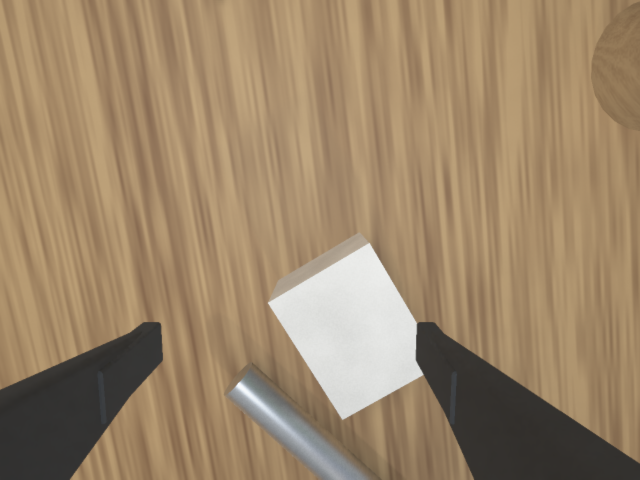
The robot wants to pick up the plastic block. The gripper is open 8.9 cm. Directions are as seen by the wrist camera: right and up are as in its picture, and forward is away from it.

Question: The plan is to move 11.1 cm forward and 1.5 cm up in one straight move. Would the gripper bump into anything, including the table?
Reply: Yes.

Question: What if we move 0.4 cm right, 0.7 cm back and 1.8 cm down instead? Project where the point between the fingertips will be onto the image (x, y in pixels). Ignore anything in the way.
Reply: (298, 400)

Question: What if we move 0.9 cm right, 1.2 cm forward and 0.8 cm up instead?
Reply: (315, 312)

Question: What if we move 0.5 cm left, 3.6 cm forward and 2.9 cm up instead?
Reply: (284, 256)

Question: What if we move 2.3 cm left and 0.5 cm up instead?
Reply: (224, 326)
